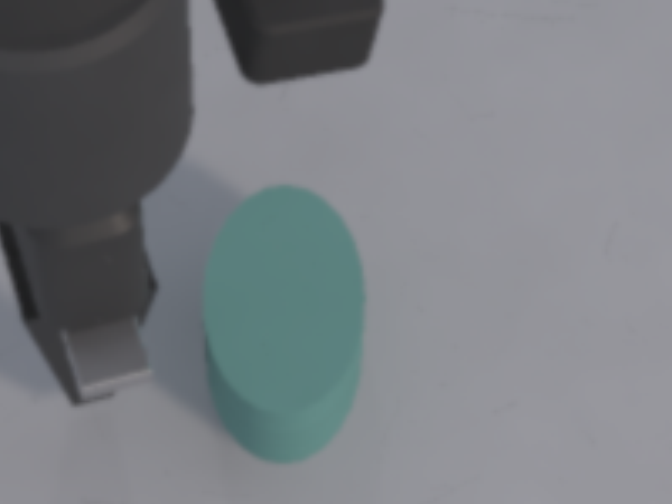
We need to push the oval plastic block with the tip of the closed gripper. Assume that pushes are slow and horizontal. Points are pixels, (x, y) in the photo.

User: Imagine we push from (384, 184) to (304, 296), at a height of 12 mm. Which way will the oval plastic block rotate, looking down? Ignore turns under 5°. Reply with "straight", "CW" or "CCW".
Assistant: straight
